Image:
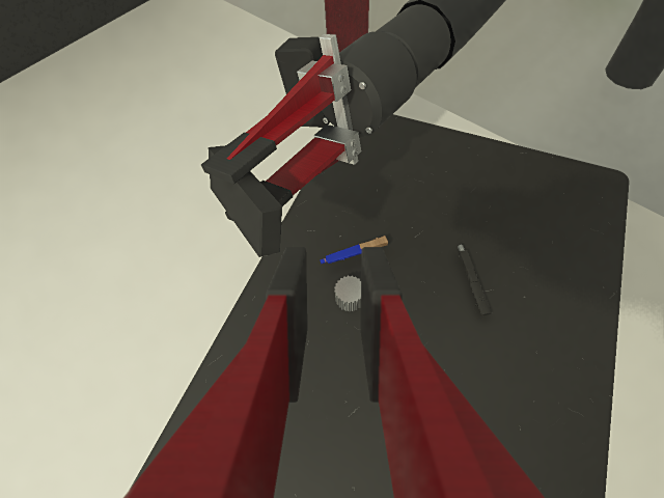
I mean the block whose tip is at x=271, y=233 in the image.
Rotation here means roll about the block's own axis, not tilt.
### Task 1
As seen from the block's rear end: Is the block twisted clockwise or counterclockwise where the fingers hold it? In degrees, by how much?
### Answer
21° counterclockwise
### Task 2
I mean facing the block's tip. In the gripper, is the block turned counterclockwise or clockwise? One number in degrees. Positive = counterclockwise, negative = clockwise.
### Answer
-21
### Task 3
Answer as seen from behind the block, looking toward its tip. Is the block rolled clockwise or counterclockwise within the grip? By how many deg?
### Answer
21° counterclockwise
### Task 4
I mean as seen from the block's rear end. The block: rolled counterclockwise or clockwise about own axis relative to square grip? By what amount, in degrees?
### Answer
21° counterclockwise
